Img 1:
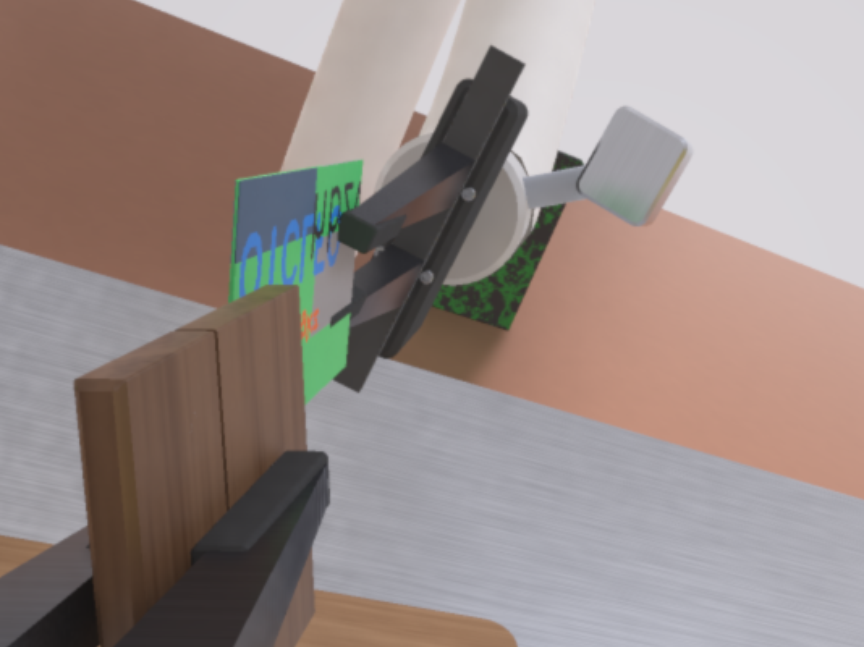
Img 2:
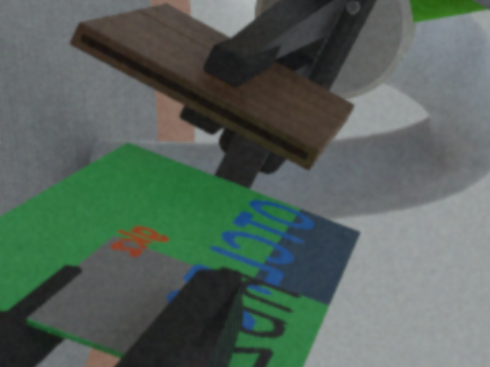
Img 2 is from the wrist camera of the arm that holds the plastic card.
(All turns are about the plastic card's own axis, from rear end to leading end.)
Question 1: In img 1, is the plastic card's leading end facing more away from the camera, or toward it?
Toward
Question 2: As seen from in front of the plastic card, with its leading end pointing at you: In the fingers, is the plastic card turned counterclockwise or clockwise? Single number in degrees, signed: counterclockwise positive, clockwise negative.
20
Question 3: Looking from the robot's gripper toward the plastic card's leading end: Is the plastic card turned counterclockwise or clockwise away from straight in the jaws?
Clockwise
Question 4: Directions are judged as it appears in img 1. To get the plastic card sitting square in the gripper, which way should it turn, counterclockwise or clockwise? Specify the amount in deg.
Clockwise, 20°
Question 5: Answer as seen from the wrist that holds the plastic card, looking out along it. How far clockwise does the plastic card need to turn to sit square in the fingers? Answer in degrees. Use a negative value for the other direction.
-20
